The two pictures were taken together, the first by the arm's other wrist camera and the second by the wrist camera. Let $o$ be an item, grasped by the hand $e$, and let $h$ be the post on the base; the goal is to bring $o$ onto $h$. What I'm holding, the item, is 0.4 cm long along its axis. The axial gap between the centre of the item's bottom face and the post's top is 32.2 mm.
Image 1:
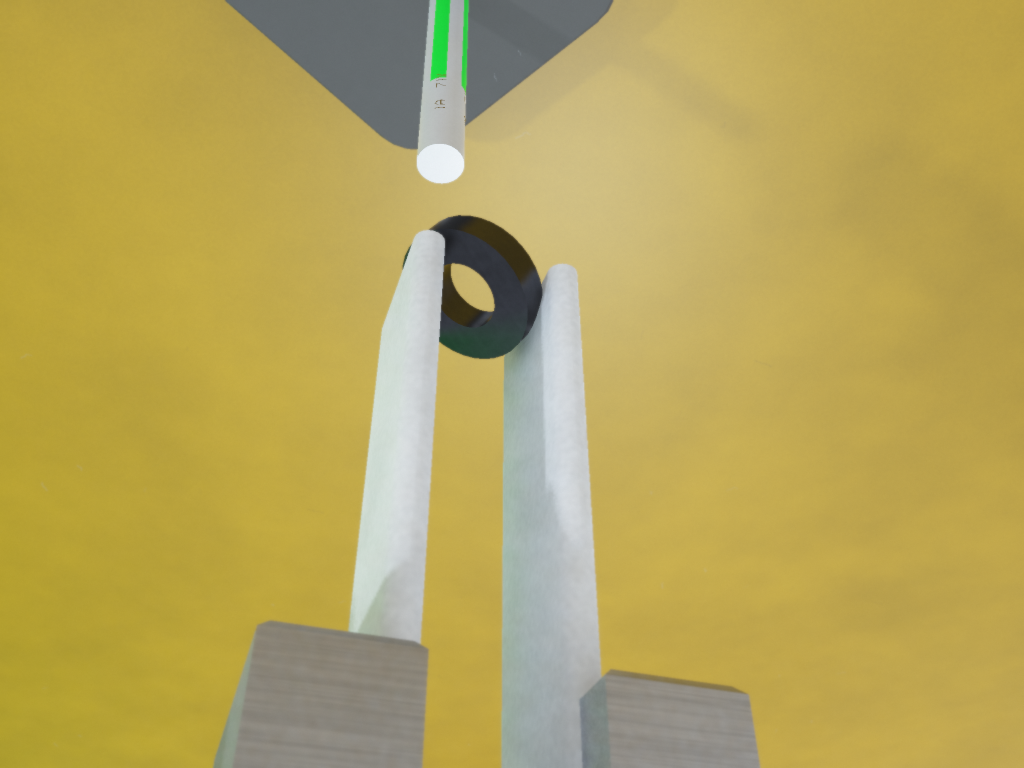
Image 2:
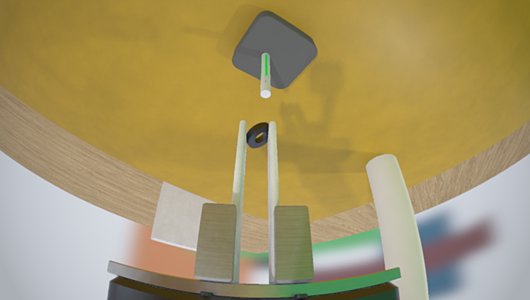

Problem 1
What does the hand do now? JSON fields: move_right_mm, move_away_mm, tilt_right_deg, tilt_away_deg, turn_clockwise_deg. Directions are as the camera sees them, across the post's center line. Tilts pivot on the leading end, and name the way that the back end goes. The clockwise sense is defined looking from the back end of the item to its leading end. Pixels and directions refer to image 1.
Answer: {"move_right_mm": -6.2, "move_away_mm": 5.0, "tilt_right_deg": 30, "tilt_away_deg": 10, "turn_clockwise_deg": 0}
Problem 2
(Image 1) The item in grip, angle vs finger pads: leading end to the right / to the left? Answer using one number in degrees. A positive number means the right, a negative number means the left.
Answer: 32
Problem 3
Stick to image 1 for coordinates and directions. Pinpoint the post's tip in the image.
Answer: x=440, y=163
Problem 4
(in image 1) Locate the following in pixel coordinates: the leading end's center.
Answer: x=480, y=280
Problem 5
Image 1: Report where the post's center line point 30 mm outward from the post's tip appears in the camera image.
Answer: x=433, y=295
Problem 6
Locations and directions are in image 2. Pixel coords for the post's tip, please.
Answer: x=265, y=94
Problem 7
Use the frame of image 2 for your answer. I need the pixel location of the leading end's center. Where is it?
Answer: x=257, y=133
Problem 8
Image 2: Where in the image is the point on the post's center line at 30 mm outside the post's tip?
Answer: x=265, y=123
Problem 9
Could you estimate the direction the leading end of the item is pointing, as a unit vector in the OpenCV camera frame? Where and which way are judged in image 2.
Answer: [-0.52, -0.70, 0.48]
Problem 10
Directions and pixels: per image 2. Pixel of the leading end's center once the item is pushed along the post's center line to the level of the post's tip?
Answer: x=258, y=100
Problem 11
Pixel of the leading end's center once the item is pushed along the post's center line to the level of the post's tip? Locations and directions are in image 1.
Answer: x=481, y=138
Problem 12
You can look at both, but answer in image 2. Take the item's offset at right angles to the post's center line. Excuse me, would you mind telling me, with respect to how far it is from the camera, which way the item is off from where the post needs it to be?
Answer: Too far from the camera
